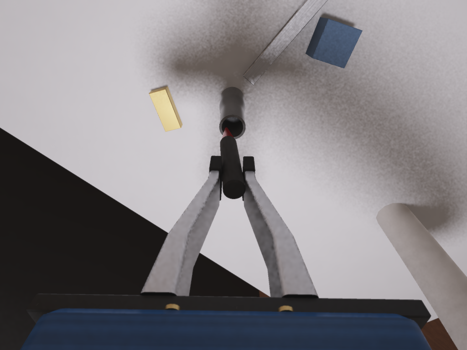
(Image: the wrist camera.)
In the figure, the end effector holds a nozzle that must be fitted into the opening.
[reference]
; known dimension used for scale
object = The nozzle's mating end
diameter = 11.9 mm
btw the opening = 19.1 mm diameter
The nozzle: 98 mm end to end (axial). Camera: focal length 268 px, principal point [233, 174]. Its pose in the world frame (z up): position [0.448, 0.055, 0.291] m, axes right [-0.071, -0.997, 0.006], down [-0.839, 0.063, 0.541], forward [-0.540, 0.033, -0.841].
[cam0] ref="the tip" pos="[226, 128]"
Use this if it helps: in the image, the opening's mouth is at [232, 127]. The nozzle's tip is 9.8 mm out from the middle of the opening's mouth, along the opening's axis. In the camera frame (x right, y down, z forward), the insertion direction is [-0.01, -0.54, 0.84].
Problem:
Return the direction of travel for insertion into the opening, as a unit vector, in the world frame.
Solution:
[0.00, 0.00, -1.00]
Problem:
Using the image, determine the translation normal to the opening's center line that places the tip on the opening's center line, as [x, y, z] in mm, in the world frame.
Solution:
[-3.3, -5.0, 0.0]
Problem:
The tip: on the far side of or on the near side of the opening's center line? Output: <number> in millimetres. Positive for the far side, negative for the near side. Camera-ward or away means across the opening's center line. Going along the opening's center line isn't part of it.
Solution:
-3
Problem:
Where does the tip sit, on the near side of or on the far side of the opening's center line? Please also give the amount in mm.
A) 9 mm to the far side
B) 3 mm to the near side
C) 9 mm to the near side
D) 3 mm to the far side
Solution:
B
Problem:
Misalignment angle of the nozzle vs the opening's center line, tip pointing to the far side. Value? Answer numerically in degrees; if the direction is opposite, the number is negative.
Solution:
+3.4
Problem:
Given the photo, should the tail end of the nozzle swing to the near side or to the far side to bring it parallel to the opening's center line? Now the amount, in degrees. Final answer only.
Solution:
3.4 degrees to the far side
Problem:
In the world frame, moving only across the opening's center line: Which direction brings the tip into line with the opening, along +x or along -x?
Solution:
-x
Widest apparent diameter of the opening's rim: 21 px
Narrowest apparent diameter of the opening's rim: 20 px
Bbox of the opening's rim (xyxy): [221, 117, 243, 137]
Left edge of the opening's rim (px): [221, 127]
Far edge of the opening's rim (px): [232, 137]
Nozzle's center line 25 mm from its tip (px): [227, 139]
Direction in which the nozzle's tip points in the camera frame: [-0.07, -0.49, 0.87]
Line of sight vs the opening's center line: 22.6 degrees
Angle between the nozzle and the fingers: 5.9 degrees
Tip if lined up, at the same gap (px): [232, 131]
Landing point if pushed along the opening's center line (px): [226, 124]
